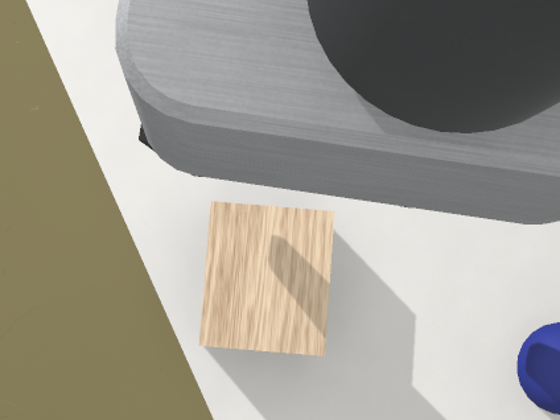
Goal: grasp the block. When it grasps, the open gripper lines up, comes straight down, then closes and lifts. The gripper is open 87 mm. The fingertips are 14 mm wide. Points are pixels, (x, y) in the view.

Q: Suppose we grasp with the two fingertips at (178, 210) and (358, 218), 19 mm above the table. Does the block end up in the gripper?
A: Yes
